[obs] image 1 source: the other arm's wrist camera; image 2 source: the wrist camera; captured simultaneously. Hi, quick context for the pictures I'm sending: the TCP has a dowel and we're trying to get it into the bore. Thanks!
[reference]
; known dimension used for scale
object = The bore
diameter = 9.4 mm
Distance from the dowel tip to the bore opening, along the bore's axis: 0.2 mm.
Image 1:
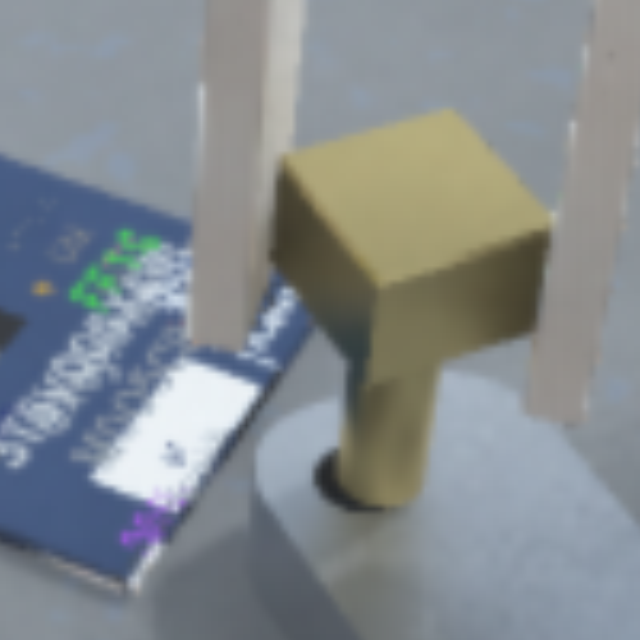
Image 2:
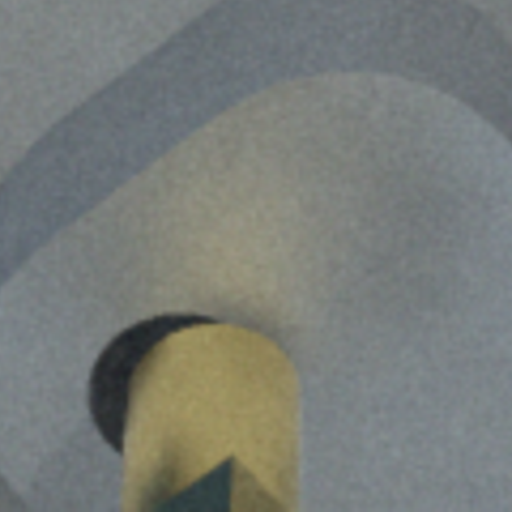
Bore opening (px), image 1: (360, 478)
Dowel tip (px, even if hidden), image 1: (380, 479)
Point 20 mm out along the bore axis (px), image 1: (381, 327)
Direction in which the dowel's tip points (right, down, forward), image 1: [-0.04, 0.80, 0.59]
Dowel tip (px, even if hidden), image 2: (214, 390)
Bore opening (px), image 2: (178, 392)
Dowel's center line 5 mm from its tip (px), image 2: (212, 447)
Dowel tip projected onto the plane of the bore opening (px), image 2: (214, 387)
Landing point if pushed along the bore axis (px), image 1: (379, 481)

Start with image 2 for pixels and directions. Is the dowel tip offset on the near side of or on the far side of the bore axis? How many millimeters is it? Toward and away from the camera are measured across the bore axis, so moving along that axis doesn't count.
0.3 mm to the near side
